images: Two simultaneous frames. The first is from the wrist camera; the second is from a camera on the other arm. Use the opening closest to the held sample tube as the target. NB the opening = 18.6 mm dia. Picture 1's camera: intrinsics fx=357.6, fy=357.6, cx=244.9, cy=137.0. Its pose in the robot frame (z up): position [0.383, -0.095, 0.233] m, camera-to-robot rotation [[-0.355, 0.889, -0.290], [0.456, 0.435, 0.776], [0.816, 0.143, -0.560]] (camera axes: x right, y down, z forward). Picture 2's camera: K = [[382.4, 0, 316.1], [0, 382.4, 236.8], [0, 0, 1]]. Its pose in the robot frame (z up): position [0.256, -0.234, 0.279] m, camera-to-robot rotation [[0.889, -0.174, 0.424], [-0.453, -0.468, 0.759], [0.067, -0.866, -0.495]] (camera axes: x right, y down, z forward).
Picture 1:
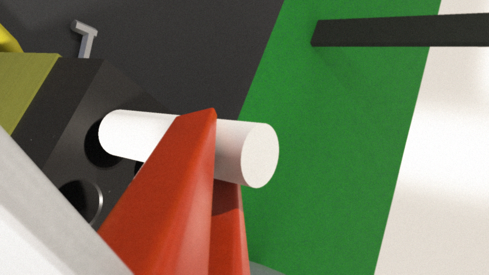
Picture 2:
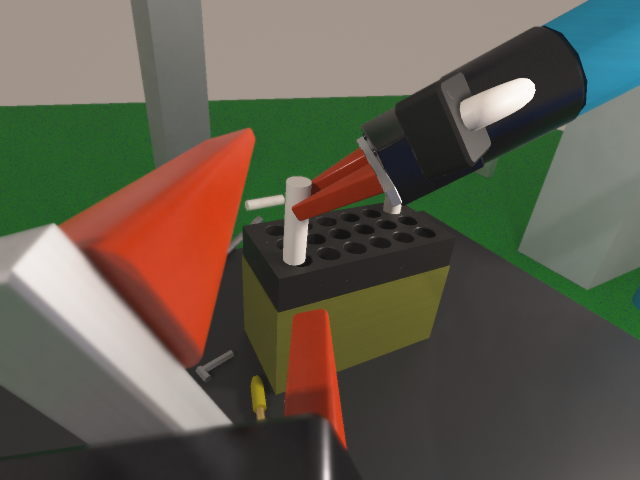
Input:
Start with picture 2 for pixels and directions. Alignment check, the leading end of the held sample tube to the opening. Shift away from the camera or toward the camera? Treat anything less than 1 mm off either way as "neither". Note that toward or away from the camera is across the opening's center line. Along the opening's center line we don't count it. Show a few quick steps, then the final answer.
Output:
Picture 2: leading end at [293, 259], opening at [300, 259]
Picture 1: leading end at [118, 132], opening at [109, 143]
Let g be the gap along the axis, d the offset away from picture 2's camera, and s the offset to the right in picture 2
s ≈ -4.8 mm
In picture 2 it looks -0.3 mm out along the axis: 0.84 g + 0.55 d + 0.01 s = -0.3
In picture 1 it looks -4.6 mm across the axis (down is positive): 0.63 d + 0.78 s = -4.6
Solving: g = 0.6 mm, d = -1.4 mm
Answer: Away
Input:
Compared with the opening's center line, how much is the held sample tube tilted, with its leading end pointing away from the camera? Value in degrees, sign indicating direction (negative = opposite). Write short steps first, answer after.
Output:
If it were straight, the held sample tube would be seen about 57° from end-on
It's seen about 53° from end-on
Its tail end leans 57 - 53 = 4° toward the camera, so its leading end points away from the camera
Answer: 4
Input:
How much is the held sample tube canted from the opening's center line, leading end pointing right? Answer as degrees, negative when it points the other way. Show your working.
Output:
Leading end at [293, 259]
50 mm back along its center line: [297, 200]
If it were straight, that would be at [296, 198]
The difference has a component of 1.2 px right
At about 1.46 px/mm, that's 1.2 / 1.46 = 0.8 mm
Its tail end leans asin(0.8 / 50) = 1° that way, so its leading end points left
Answer: -1
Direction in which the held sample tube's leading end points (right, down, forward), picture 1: [-0.79, -0.10, 0.61]
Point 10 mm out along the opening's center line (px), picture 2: [300, 248]
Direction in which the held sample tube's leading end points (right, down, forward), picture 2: [-0.08, 0.83, 0.55]
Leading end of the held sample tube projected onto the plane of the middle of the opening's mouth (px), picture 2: [293, 260]
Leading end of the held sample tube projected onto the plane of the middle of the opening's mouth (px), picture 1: [117, 132]
